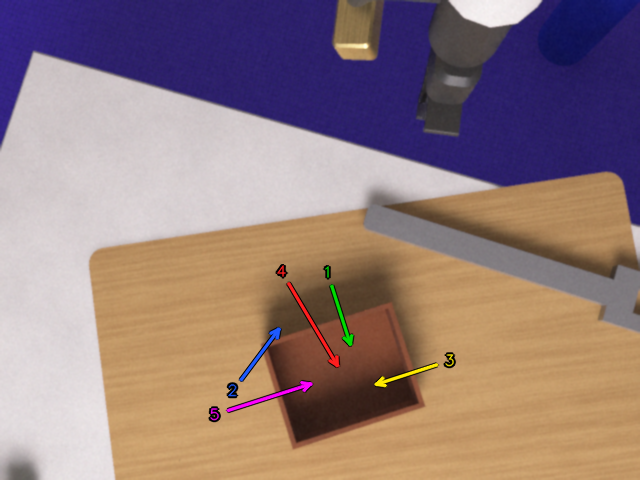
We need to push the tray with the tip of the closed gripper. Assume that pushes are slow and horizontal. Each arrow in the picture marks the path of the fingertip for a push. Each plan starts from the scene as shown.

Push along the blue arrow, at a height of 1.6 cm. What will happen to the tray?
It slides, and turns clockwise by about 20° (seen from above).

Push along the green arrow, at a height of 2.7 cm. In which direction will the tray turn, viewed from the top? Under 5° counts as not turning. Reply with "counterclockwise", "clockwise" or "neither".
clockwise
